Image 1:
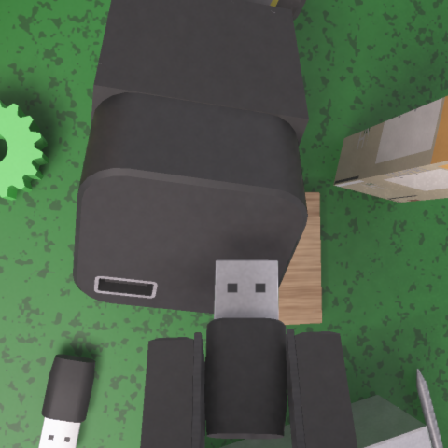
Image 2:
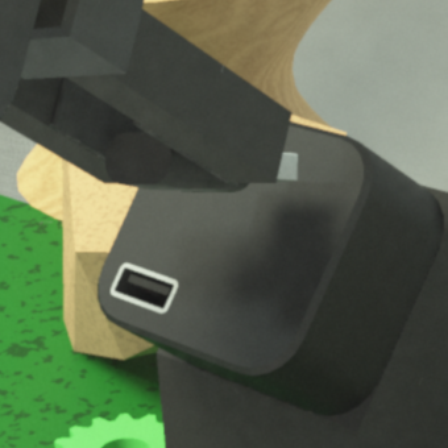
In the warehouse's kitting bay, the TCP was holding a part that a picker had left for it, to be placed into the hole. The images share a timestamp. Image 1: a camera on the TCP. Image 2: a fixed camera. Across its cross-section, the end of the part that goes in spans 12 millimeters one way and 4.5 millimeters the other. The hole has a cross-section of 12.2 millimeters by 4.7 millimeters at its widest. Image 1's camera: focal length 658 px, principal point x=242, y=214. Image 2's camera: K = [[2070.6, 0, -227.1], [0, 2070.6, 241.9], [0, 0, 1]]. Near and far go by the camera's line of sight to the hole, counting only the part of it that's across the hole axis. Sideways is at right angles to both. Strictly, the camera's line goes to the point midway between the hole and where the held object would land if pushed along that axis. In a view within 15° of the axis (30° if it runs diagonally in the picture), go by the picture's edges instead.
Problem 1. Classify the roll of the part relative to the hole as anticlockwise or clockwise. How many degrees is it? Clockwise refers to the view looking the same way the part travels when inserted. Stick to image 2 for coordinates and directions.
Anticlockwise, 14°

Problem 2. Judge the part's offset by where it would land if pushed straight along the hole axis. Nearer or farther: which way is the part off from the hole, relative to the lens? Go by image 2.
Nearer

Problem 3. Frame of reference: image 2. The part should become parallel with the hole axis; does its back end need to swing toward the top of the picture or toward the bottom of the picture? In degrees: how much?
Up, 18°

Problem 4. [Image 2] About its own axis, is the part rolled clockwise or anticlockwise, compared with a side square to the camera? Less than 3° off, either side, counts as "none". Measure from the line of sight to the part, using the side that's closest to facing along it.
Anticlockwise

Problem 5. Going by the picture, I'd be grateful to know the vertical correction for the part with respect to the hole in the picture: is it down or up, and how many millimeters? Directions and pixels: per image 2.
Down, 28.0 mm
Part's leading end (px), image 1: x=246, y=263
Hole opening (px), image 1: x=125, y=287
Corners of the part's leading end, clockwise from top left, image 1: x=215, y=259, x=278, y=259, x=277, y=267, x=216, y=267
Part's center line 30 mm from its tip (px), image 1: x=245, y=424
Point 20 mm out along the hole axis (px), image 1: x=116, y=365
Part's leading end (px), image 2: x=268, y=168
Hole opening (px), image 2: x=144, y=287
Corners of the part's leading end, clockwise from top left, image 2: x=239, y=155, x=298, y=153, x=297, y=181, x=238, y=182
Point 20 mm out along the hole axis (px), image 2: x=74, y=249
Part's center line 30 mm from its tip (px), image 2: x=146, y=159
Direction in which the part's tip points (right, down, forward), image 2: [0.78, 0.02, 0.63]
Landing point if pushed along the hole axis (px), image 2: x=299, y=188
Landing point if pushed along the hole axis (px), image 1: x=245, y=227

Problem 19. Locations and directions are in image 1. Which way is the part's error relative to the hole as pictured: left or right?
Right
